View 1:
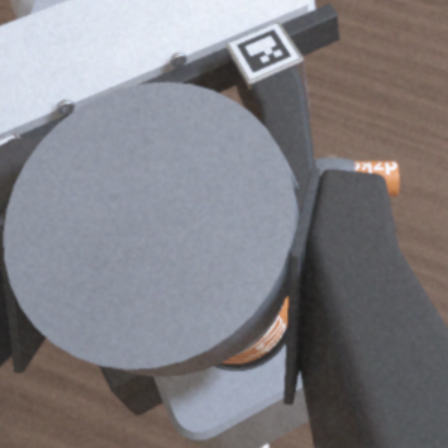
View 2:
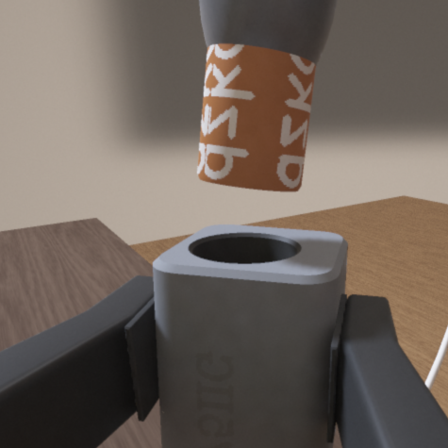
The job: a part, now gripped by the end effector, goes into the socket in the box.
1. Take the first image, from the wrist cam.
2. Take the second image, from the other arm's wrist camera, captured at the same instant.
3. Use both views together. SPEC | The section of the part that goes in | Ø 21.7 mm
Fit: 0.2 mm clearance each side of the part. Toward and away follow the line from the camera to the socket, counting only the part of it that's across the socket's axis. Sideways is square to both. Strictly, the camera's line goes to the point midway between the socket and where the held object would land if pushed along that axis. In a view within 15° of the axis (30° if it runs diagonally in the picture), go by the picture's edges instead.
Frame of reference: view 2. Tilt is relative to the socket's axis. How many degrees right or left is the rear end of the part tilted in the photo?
5° right.
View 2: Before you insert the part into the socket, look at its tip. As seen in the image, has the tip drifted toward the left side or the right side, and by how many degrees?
The left side, 5 degrees
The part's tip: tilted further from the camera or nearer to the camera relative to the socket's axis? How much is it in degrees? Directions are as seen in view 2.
4° nearer
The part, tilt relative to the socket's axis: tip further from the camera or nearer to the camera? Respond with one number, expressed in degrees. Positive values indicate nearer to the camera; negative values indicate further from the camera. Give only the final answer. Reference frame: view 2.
4
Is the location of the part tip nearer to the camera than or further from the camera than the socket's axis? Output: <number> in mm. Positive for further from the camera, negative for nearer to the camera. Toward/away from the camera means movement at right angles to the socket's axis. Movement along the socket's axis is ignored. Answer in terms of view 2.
2.1
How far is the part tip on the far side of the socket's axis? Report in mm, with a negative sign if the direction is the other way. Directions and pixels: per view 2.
2.1
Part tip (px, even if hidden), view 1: (236, 306)
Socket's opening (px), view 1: (240, 313)
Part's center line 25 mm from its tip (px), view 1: (216, 284)
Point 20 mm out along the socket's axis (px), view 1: (228, 285)
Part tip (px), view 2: (249, 184)
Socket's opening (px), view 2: (246, 246)
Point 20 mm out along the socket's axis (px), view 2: (246, 152)
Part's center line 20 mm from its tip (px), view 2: (259, 87)
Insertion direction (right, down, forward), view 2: [-0.05, 0.97, 0.26]
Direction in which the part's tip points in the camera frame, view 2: [-0.13, 0.98, 0.17]
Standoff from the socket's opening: 13.1 mm
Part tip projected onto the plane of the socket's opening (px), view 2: (249, 243)
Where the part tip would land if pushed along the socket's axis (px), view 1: (243, 322)
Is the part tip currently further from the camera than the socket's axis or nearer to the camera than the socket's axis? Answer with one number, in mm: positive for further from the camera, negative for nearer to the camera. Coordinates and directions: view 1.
-2.2
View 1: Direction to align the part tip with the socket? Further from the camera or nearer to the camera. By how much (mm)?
2.2 mm further
